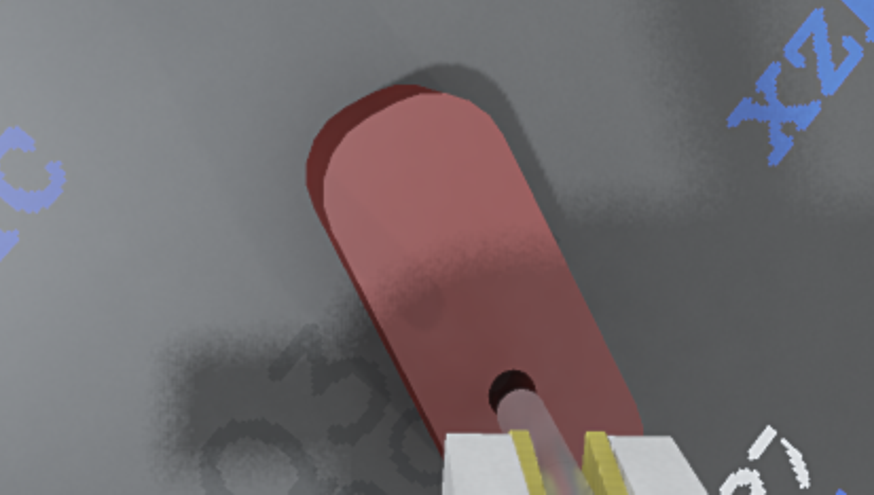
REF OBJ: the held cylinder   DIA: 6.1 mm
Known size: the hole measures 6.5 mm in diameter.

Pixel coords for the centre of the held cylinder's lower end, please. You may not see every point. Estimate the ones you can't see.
(520,412)

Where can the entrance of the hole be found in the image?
(512,394)

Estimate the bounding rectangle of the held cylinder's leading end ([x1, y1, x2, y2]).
[500, 392, 541, 433]

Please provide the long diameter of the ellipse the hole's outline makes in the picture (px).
51 px

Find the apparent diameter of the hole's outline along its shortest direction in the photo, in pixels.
47 px

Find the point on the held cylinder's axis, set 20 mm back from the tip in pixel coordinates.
(551,475)

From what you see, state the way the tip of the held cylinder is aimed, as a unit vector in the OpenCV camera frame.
[-0.08, 0.01, 1.00]

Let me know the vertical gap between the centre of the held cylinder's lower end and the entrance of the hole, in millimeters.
7 mm

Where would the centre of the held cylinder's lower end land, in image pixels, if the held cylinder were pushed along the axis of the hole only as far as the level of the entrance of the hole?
(504,395)

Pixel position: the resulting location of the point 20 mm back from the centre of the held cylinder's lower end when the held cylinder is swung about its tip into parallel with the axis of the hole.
(576,474)

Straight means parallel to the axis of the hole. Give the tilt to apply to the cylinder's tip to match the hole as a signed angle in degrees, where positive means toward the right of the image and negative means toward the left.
-8°

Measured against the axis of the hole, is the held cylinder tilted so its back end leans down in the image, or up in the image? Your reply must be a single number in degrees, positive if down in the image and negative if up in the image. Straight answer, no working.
0
